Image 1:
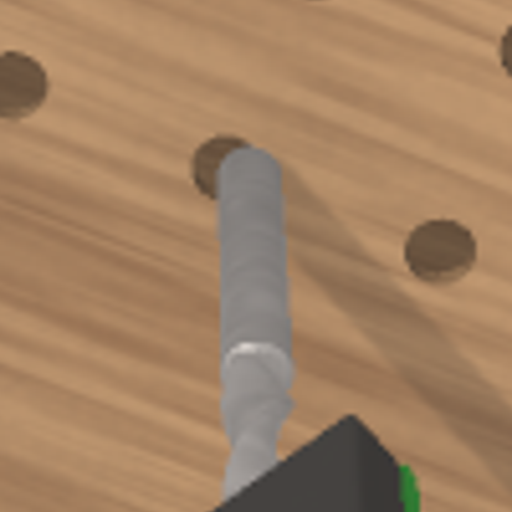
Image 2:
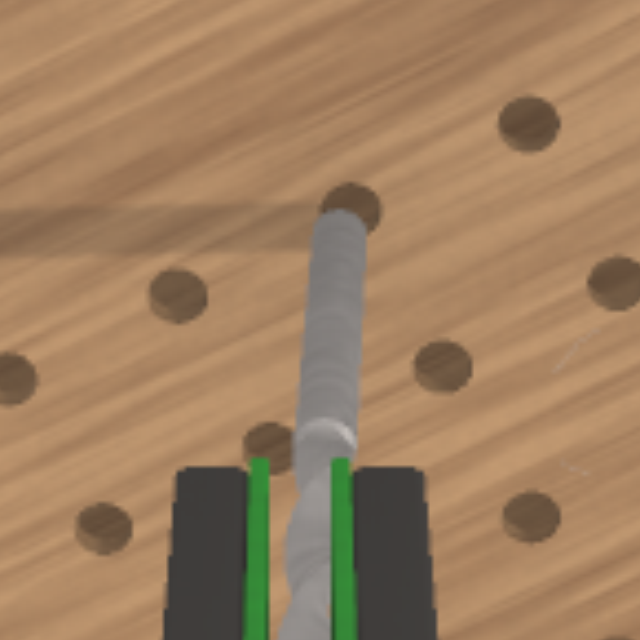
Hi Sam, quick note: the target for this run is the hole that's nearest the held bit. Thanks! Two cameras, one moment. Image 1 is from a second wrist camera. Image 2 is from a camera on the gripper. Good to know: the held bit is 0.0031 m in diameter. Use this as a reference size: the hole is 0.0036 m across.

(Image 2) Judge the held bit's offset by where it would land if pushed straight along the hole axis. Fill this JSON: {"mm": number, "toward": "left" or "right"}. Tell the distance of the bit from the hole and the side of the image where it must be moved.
{"mm": 0.7, "toward": "right"}
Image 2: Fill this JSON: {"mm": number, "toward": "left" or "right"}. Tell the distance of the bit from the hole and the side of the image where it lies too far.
{"mm": 0.7, "toward": "left"}
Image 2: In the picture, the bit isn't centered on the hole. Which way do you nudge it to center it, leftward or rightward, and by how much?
Rightward, 0.7 mm
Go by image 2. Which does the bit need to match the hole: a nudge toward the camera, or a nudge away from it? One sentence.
It needs a nudge toward the camera.
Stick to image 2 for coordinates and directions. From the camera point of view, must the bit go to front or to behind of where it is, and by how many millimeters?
To front, 0.9 mm
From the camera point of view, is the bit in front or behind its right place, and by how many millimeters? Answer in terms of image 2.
Behind, 0.9 mm
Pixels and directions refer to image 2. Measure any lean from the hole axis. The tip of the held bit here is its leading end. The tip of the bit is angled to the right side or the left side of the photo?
It is angled to the right side.
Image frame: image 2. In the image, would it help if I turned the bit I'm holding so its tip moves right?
No
